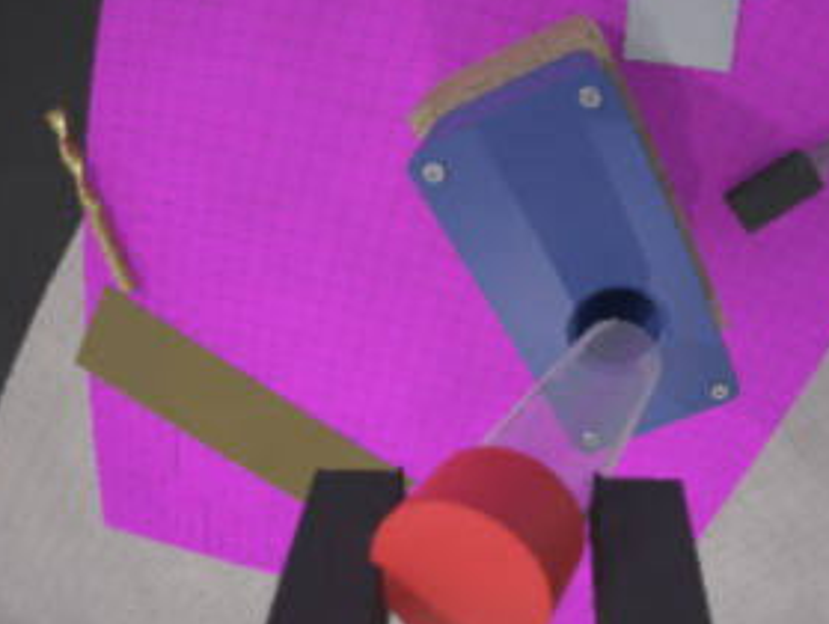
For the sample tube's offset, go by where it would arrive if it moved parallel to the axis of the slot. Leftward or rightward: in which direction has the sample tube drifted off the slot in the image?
Leftward
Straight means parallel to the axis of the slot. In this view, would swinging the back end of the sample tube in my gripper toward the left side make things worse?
Yes
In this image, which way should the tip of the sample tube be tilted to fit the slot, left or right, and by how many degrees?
Left, 15 degrees
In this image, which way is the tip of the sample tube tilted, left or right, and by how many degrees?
Right, 15 degrees
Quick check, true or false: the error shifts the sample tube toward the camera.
True
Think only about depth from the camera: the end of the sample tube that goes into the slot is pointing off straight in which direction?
Away from the camera
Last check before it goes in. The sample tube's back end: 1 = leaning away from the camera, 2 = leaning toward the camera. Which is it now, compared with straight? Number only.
2
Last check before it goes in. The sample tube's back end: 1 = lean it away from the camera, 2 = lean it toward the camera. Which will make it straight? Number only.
1
